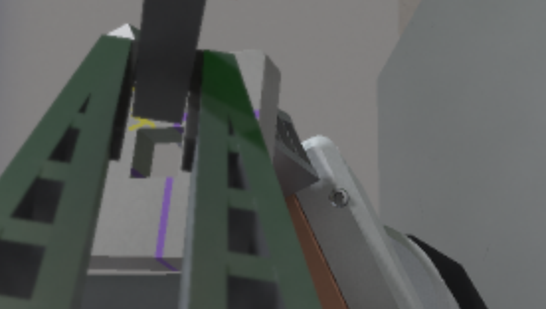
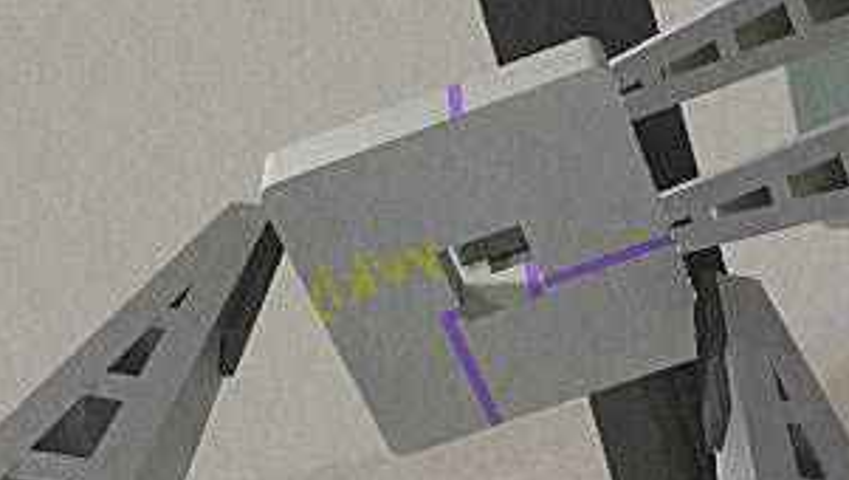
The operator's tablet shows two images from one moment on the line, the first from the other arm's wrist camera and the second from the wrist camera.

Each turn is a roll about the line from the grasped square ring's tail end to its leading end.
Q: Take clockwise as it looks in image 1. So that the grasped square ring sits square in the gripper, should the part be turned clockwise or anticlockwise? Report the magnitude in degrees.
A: 28 deg anticlockwise
